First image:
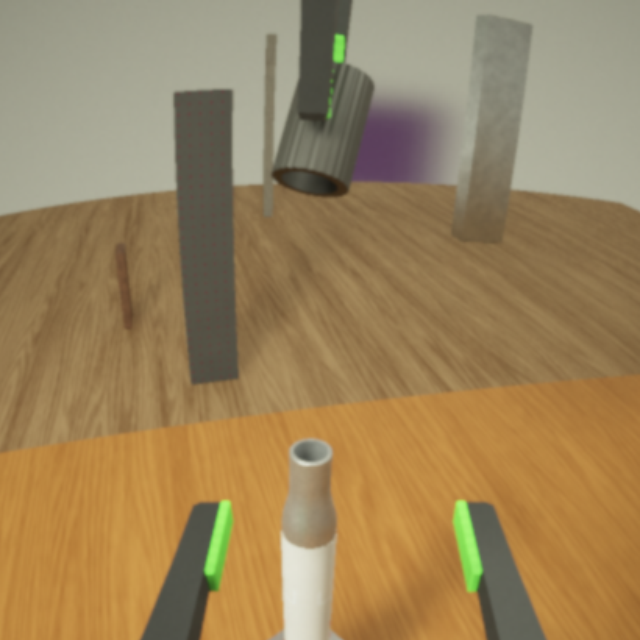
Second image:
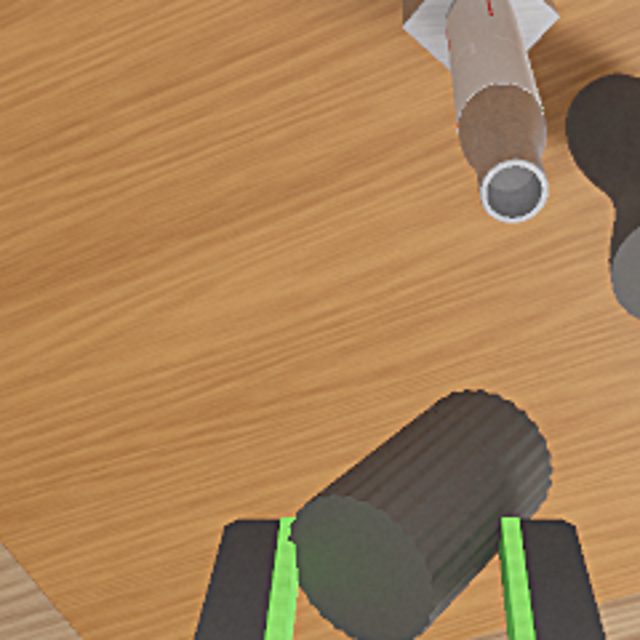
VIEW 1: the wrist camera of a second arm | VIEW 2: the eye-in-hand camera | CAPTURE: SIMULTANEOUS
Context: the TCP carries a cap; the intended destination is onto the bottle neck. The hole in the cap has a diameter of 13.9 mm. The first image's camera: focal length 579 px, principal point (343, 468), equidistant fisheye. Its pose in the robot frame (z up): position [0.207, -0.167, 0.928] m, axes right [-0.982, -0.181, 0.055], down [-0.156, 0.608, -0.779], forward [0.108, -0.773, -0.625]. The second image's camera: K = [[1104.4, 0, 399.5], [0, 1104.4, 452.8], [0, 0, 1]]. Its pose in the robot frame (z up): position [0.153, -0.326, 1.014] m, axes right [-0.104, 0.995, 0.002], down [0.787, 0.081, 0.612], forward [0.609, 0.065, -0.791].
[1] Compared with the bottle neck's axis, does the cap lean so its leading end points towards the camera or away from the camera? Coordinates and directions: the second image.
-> away
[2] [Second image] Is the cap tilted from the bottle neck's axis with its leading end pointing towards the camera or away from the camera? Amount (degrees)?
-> away, 15°
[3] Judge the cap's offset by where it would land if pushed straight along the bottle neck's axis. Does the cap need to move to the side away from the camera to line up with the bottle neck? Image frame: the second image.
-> No
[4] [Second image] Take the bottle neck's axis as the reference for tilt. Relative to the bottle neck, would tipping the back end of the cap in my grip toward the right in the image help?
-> Yes
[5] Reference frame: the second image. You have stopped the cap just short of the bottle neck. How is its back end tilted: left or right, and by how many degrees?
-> Left, 29°
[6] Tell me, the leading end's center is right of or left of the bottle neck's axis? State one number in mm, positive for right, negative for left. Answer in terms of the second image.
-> -10
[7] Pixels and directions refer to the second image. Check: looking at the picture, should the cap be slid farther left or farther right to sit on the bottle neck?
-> Farther right
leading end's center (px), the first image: (309, 183)
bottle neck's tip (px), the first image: (311, 451)
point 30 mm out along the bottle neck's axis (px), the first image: (313, 357)
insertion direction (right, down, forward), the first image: [-0.05, 0.78, 0.63]
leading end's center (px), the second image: (485, 457)
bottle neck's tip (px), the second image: (514, 192)
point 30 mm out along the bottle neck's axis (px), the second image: (529, 272)
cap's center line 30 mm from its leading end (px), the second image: (359, 571)
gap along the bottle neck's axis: 73 mm
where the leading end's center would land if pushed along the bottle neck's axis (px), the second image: (460, 210)
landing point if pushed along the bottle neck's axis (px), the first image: (303, 430)
